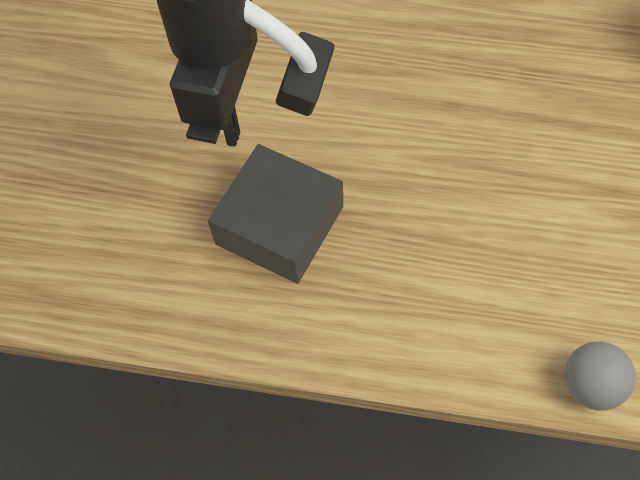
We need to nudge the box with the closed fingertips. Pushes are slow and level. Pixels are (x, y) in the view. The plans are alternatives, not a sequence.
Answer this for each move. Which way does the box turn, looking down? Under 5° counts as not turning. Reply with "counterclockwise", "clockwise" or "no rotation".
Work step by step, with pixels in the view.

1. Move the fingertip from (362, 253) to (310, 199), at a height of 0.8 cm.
Center of mass: (277, 213)
Looking along the push, its line passes 3.8 cm right of the center of mass.
Pushing on the right turns it counterclockwise.
Answer: counterclockwise

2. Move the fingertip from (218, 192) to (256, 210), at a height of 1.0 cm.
Center of mass: (277, 213)
The line of the push goes through the center of mass.
That leaves almost no lever to turn it.
Answer: no rotation

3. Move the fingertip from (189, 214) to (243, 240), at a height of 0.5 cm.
Center of mass: (277, 213)
Looking along the push, its line passes 3.1 cm right of the center of mass.
Pushing on the right turns it counterclockwise.
Answer: counterclockwise
